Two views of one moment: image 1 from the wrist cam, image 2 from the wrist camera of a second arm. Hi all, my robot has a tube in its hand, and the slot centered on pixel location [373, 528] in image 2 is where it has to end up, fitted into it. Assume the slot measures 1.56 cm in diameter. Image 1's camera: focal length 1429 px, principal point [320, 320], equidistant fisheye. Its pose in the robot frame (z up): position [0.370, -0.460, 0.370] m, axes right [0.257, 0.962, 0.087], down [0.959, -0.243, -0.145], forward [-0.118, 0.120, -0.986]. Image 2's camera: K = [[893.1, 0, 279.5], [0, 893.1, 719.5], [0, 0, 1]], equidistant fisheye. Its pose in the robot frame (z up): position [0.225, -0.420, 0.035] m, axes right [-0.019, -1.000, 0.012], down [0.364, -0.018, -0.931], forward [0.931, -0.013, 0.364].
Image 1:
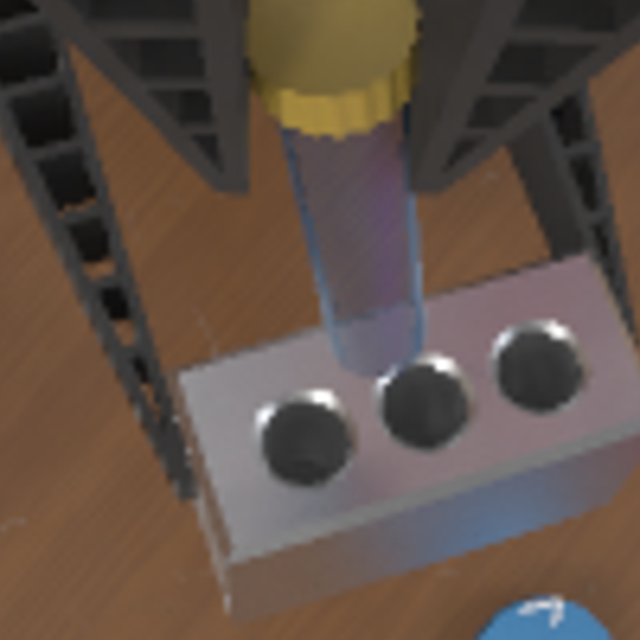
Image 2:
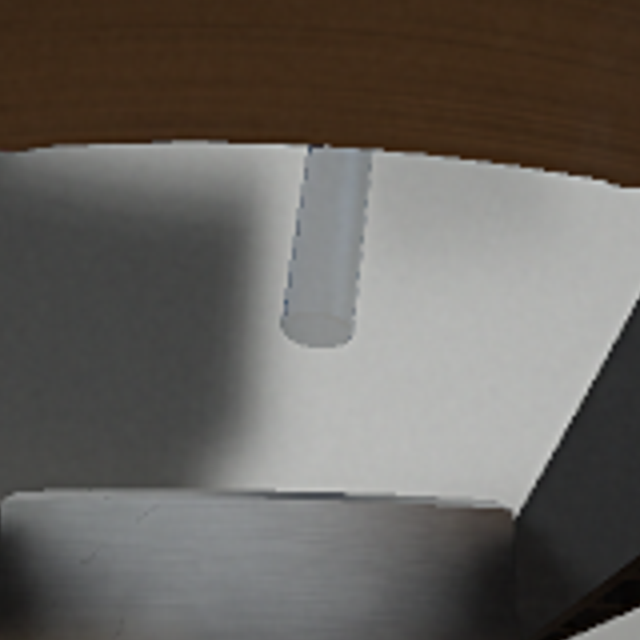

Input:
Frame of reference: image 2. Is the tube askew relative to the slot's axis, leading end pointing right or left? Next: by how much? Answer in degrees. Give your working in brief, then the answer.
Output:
Leading end at [316, 333]
30 mm back along its center line: [332, 215]
If it were straight, that would be at [314, 215]
The difference has a component of 17.6 px right
At about 4.78 px/mm, that's 17.6 / 4.78 = 3.7 mm
Its rear end leans asin(3.7 / 30) = 7° that way, so its leading end points left
So: 7° left
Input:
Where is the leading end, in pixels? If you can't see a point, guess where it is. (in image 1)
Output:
[377, 335]
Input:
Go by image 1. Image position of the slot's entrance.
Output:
[305, 439]
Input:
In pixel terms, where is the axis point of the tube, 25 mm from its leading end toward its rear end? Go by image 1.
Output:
[366, 261]
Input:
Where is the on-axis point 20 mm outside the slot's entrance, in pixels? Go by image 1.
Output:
[308, 398]
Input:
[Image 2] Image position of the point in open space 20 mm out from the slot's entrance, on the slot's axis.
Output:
[370, 428]
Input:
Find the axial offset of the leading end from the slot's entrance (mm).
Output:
41.1
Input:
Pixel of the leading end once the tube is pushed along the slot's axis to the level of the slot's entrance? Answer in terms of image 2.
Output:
[319, 529]
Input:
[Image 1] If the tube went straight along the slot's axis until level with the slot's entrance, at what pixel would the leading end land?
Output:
[362, 429]
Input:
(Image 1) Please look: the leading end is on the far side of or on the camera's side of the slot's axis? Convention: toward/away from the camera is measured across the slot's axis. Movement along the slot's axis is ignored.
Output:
far side
